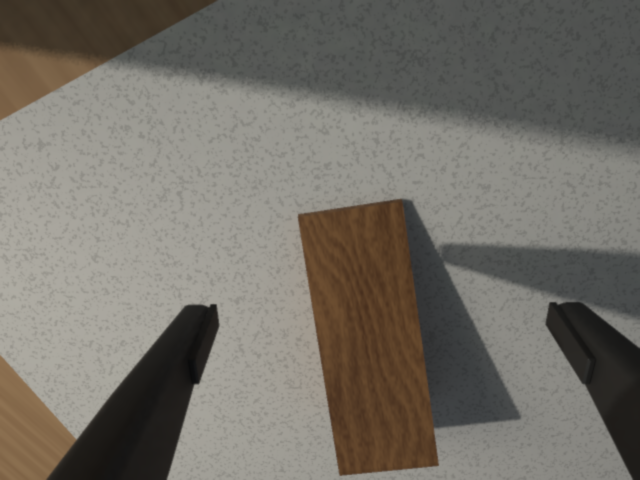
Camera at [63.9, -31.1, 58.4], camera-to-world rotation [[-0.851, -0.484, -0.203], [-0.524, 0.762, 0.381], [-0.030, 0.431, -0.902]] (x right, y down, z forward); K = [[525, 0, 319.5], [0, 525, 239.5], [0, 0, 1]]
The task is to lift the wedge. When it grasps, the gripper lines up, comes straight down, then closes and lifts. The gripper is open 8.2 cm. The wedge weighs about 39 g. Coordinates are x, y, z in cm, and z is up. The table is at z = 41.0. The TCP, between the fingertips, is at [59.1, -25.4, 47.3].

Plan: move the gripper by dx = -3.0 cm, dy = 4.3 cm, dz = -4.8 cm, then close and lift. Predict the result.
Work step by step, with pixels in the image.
Open fingertips: [263, 359] and [482, 358]
Their height above the table: 1.5 cm
Way in: clear.
The fingers overlap it by 0.9 cm from their tips.
Width at the pads: 3.8 cm
Once gripped, the pads press on it about 10° from head-on.
Weight: about 39 g
Center of mass: [373, 360], 0.3 cm horizontally from the middle of where it's gripped
The pads can hold that.
Answer: It's held firmly, and lifts cleanly.

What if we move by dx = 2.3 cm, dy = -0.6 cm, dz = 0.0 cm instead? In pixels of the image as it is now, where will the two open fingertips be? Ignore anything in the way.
[143, 254] and [488, 250]

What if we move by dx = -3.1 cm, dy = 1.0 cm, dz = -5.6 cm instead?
[312, 286] and [537, 284]

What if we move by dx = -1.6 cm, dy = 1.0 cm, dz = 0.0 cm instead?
[254, 367] and [565, 367]

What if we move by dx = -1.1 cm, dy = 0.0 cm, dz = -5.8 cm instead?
[278, 236] and [509, 234]

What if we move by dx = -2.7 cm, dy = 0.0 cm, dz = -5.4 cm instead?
[316, 263] and [549, 261]

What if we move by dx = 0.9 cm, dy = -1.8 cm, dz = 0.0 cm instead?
[219, 245] and [570, 241]

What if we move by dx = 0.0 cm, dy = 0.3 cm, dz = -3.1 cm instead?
[234, 265] and [502, 262]
